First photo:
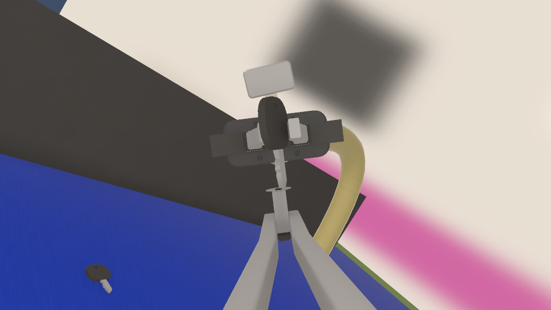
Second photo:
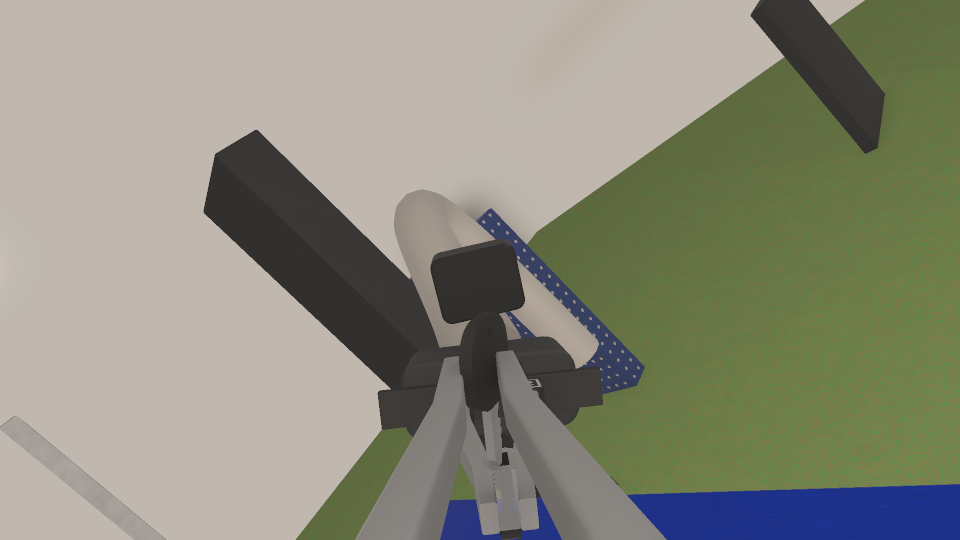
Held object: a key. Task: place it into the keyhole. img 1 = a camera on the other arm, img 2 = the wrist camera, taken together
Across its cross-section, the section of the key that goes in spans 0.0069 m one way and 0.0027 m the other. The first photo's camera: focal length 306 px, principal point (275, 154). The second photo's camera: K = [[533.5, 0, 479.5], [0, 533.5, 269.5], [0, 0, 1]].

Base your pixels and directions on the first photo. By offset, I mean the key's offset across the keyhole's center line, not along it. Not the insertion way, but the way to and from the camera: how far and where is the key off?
2.3 mm too far from the camera
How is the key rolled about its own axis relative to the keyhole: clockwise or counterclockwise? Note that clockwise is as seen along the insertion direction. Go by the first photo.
clockwise
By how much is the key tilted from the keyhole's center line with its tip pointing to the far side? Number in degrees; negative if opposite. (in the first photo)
0
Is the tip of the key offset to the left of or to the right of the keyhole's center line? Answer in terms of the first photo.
right
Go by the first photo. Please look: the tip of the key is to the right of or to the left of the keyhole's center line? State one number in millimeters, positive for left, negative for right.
-2.1
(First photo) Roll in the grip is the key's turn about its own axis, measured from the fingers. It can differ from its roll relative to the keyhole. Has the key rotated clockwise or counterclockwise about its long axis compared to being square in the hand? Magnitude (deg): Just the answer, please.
clockwise, 26°
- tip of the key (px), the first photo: (282, 187)
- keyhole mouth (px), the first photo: (278, 189)
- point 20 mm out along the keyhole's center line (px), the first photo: (273, 149)
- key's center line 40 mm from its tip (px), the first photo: (272, 108)
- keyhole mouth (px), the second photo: (503, 458)
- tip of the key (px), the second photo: (496, 463)
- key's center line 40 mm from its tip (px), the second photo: (483, 336)
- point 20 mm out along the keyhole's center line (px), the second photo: (496, 397)
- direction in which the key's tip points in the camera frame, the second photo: [0.10, 0.98, 0.19]
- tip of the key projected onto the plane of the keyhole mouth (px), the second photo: (496, 463)
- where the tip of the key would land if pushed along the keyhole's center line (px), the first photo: (282, 188)
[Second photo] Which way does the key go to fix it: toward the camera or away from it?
Away from the camera, 2.4 mm.
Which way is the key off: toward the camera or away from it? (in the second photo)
Toward the camera, 2.4 mm.
